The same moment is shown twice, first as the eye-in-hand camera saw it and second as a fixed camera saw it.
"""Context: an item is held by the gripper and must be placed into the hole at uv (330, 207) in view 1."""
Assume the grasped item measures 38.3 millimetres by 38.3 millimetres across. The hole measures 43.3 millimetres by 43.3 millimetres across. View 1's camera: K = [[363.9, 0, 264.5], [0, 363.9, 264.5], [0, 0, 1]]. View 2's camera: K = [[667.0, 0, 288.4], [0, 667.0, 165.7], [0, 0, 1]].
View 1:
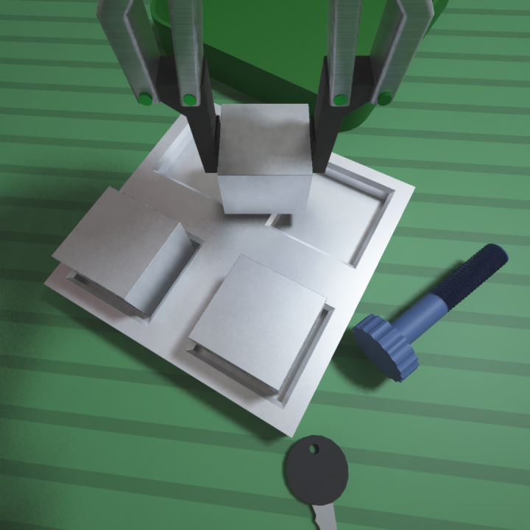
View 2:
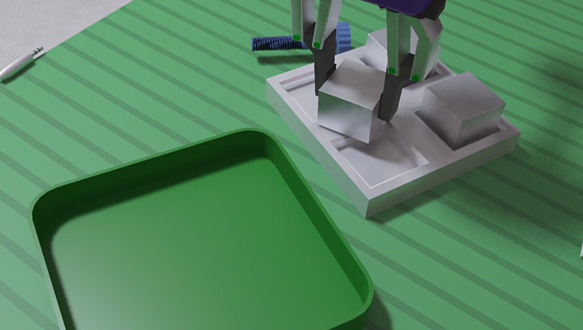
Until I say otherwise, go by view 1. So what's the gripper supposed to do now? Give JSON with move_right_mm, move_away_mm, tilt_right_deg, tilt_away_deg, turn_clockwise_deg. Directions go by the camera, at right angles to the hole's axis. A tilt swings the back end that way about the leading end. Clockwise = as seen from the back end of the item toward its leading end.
{"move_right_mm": 33.2, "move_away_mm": -11.4, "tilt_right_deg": -2, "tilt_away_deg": -1, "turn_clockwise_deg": 30}
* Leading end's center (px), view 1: (265, 180)
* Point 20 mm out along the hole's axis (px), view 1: (336, 183)
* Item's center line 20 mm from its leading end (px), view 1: (265, 153)
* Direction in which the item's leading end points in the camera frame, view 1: [0.00, 0.38, 0.92]
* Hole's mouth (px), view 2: (323, 91)
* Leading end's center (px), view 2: (355, 116)
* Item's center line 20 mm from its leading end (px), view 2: (357, 94)
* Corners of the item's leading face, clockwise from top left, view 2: (342, 92), (392, 109), (368, 143), (317, 124)
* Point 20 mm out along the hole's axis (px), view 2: (325, 69)
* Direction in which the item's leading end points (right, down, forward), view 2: [0.00, 0.68, 0.73]
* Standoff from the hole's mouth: 2.7 mm
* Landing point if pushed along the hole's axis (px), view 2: (354, 119)
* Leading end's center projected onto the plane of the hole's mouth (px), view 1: (265, 183)
